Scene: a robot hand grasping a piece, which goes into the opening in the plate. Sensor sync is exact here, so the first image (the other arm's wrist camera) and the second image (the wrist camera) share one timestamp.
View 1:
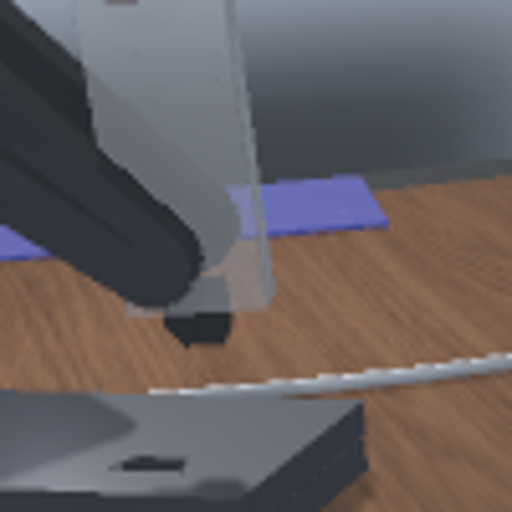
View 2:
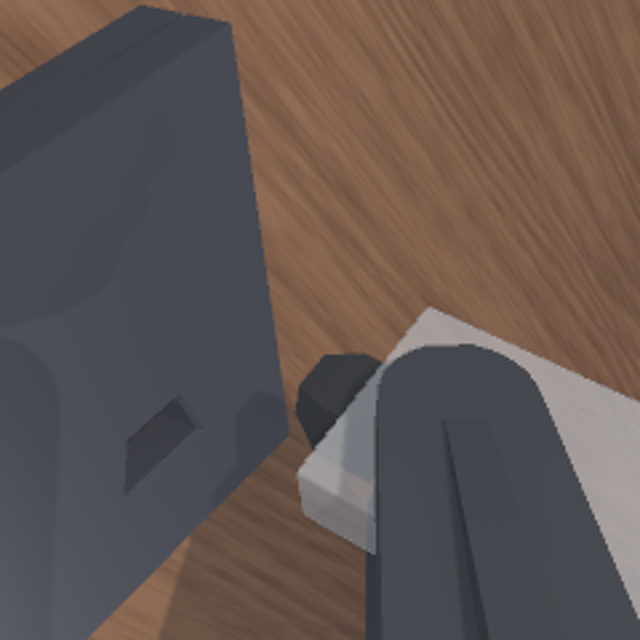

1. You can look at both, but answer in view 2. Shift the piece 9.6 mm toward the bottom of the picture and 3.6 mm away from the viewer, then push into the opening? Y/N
No. Swing the piece's back end 6 degrees toward the top of the picture and 7 degrees toward the viewer, pivoting on its tip. Twist it 11 degrees clockwise, as seen from its back end. Then make that move, and push it straight in.

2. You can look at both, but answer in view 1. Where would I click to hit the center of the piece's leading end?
(206, 342)

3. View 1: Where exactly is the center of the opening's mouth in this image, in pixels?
(153, 463)

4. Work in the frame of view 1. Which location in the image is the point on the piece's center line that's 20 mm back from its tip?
(183, 195)

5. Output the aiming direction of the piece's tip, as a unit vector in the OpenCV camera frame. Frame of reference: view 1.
[0.15, 0.88, 0.46]

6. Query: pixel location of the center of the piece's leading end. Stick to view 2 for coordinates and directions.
(312, 379)

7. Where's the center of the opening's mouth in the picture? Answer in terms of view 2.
(159, 441)

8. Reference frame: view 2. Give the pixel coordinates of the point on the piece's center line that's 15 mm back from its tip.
(477, 464)

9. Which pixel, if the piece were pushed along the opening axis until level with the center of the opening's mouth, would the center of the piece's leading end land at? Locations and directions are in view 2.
(179, 329)

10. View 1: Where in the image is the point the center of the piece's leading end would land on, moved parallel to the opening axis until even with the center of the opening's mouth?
(215, 445)
